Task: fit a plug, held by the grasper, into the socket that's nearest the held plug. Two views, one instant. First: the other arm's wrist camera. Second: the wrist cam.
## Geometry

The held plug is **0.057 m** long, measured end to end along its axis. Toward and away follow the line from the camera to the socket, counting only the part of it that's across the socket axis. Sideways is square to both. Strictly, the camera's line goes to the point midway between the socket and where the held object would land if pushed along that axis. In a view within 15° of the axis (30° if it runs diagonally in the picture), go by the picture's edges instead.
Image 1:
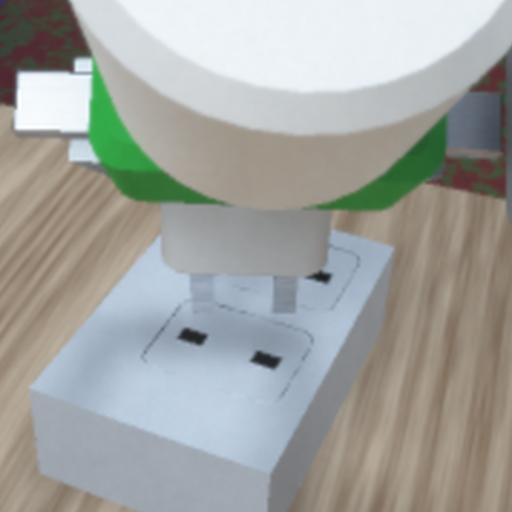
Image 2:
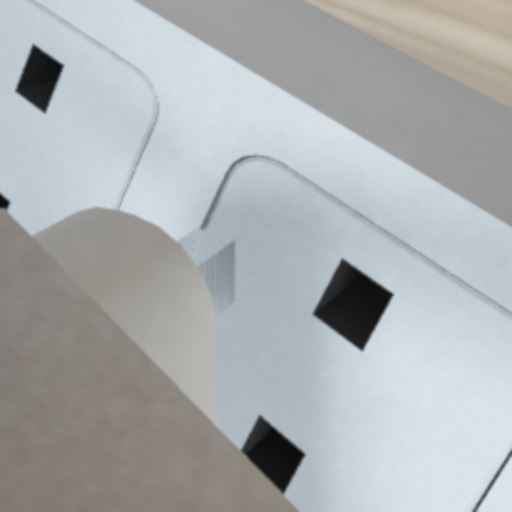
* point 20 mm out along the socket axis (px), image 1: (231, 291)
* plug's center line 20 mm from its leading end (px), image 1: (244, 250)
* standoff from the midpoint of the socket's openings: 10 mm
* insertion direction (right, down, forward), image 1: [-0.05, 0.77, 0.64]
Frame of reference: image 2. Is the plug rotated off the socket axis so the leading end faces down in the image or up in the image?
up
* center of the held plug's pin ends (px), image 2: (218, 366)
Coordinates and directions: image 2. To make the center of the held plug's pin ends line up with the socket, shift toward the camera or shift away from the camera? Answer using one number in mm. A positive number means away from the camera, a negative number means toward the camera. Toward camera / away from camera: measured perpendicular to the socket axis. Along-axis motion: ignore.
-1
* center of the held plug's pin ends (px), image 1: (243, 308)
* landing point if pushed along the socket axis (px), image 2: (260, 334)
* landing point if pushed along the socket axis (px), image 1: (241, 336)
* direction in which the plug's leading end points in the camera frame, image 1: [-0.03, 0.75, 0.66]
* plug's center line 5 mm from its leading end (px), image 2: (197, 385)
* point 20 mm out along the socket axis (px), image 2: (222, 463)
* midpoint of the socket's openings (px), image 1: (229, 348)
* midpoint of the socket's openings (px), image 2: (309, 384)
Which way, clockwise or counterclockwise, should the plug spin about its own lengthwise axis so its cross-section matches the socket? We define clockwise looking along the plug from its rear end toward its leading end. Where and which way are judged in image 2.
clockwise
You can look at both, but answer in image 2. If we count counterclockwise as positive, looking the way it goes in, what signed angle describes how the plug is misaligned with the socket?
23°
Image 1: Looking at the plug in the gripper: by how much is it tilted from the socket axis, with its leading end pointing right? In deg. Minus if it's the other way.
+1
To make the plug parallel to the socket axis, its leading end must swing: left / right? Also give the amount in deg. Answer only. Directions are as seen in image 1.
1° left
